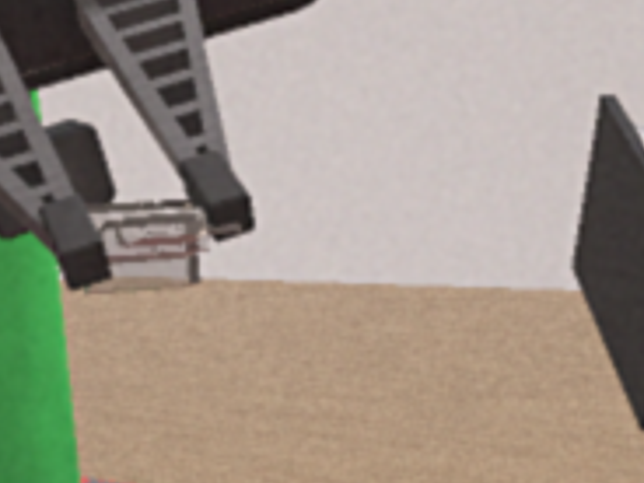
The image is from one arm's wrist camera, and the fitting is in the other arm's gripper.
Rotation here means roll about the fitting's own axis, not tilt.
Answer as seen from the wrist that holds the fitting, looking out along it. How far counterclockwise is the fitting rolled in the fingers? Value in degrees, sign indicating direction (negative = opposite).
14
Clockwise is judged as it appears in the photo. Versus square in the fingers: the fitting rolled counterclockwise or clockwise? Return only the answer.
clockwise
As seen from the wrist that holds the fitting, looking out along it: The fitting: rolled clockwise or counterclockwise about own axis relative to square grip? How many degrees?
14 deg counterclockwise
